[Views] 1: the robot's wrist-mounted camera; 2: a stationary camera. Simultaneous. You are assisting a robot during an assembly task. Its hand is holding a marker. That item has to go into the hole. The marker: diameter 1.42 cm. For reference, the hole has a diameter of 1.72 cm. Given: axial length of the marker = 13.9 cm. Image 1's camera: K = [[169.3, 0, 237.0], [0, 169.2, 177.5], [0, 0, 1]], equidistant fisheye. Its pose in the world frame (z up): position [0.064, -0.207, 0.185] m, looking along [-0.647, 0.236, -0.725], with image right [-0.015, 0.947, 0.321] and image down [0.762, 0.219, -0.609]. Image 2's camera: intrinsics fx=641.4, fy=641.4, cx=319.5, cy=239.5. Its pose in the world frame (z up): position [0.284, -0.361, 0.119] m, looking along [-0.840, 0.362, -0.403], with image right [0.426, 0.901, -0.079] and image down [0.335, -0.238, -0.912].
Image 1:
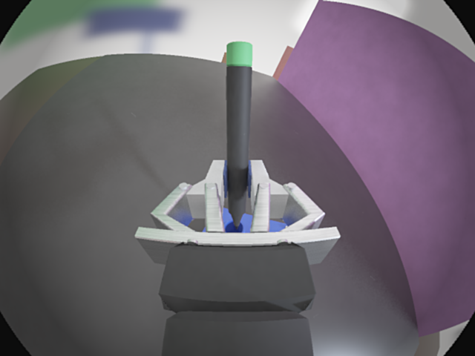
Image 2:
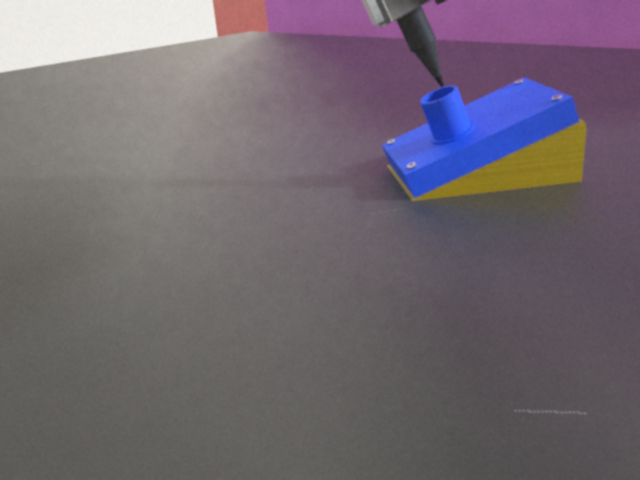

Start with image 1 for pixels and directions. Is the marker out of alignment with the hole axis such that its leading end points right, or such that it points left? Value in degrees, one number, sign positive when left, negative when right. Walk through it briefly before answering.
Leading end at (236, 228)
50 mm back along its center line: (237, 182)
If it were straight, that would be at (236, 191)
The difference has a component of 1.4 px right
At about 1.47 px/mm, that's 1.4 / 1.47 = 1.0 mm
Its tail end leans asin(1.0 / 50) = 1° that way, so its leading end points left
=> +1

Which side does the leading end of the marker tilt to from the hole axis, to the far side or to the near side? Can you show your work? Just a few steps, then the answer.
If it were straight, the marker would be seen about 29° from end-on
It's seen about 40° from end-on
Its tail end leans 40 - 29 = 11° to the far side, so its leading end points to the near side
=> near side

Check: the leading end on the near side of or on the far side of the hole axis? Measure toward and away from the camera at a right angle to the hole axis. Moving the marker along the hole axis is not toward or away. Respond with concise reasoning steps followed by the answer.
Image 1: leading end at (236, 228), hole at (233, 227)
Image 2: leading end at (442, 86), hole at (438, 94)
Let g be the gap along the axis, d the offset away from image 1's camera, and s the offset to the right in image 1
s ≈ 2.5 mm
In image 1 it looks -0.9 mm out along the axis: 0.5 g + 0.87 d - 0.01 s = -0.9
In image 2 it looks 2.6 mm out along the axis: 0.96 g + 0.24 d + 0.15 s = 2.6
Solving: g = 3.0 mm, d = -2.7 mm
=> near side
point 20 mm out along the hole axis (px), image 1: (233, 215)
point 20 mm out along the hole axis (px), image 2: (425, 58)
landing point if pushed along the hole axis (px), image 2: (444, 92)
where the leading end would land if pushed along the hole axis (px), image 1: (236, 230)

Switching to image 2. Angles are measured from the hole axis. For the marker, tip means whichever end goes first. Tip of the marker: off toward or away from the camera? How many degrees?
Toward, 10°

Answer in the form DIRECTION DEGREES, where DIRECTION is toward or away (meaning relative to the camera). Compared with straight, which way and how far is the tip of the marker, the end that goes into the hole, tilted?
toward 10
